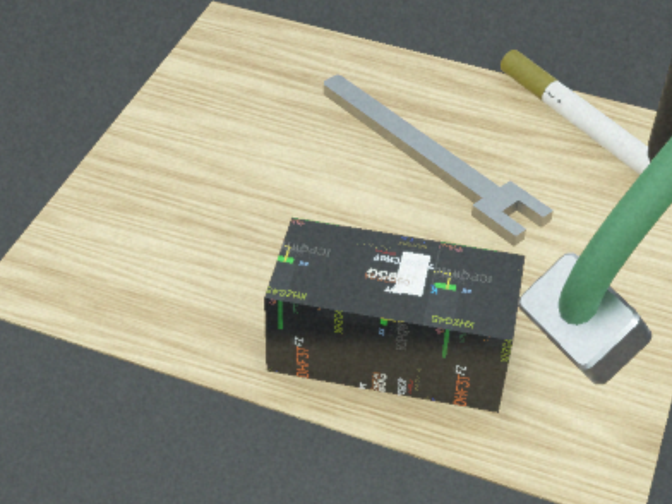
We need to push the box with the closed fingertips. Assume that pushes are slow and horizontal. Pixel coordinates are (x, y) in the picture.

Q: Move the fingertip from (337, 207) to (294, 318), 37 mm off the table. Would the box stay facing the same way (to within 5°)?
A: No

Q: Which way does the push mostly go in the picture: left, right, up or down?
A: down
